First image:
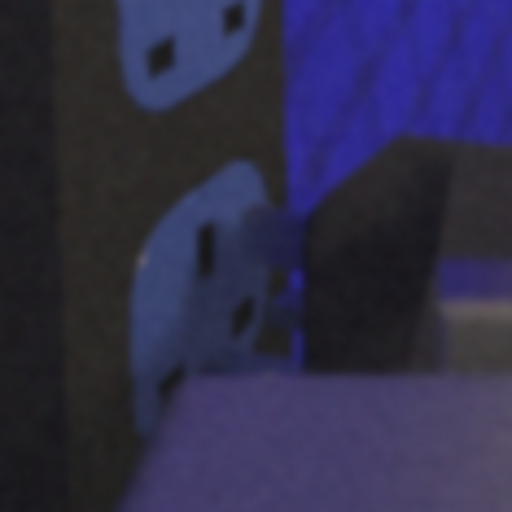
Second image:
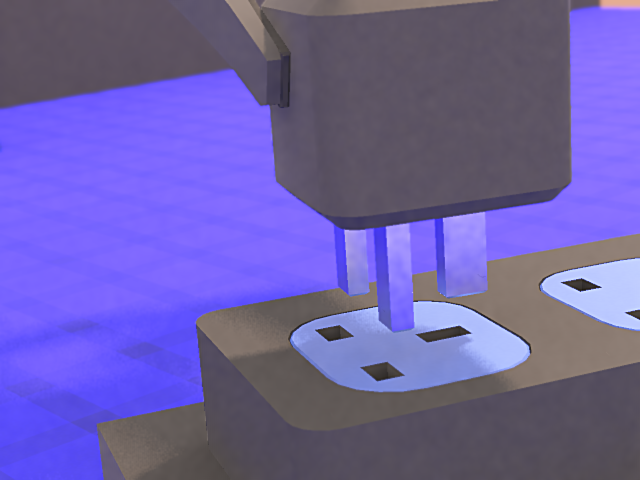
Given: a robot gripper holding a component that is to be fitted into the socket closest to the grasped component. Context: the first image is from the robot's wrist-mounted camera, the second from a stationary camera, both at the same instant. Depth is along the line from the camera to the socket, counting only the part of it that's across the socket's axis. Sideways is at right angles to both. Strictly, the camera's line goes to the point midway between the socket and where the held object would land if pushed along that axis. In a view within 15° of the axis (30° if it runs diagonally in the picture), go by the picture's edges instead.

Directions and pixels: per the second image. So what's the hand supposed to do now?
Turn the component 3.3 degrees counterclockwise, as seen from its rear end. Move the component 3.6 mm left and 1.6 mm to the near side. Then push it straight in.
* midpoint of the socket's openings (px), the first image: [207, 294]
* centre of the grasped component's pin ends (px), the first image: [244, 277]
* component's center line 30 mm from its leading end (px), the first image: [413, 307]
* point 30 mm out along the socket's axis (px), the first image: [372, 323]
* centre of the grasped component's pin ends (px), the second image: [424, 299]
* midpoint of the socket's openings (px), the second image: [406, 341]
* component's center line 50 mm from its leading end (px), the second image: [410, 15]
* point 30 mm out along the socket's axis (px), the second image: [397, 177]
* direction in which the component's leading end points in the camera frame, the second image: [0.07, 0.96, 0.27]
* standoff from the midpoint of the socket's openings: 7.2 mm
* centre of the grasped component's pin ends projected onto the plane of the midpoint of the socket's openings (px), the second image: [425, 337]
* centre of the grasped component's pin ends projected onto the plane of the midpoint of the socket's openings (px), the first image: [206, 271]
